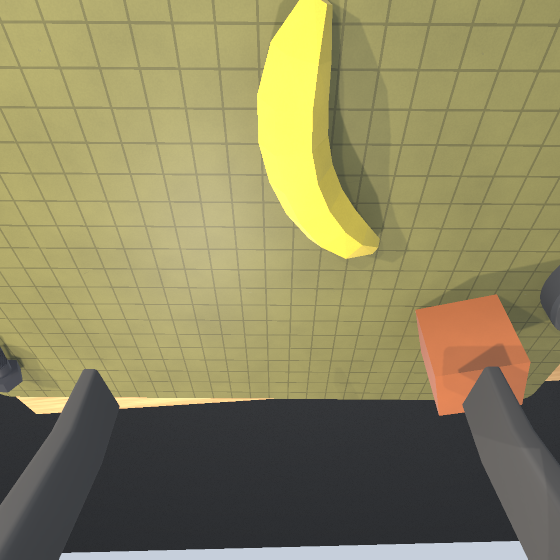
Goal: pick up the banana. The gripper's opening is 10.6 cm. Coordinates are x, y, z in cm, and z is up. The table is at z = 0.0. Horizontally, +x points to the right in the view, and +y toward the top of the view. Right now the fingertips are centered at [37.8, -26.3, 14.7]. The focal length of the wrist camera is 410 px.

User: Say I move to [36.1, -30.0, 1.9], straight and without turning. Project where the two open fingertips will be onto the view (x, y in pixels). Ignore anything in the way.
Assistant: [165, 223] and [349, 221]

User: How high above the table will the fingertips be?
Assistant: 1.9 cm

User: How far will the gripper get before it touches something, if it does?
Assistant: About 12.7 cm

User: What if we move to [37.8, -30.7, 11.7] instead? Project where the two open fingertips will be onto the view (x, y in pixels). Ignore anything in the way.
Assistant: [161, 378] and [413, 377]

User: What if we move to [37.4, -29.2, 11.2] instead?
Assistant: [148, 349] and [411, 347]

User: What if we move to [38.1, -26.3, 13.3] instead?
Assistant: [132, 351] and [469, 348]

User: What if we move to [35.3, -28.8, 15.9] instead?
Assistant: [44, 464] and [378, 464]

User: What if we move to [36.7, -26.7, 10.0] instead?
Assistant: [121, 284] and [399, 281]
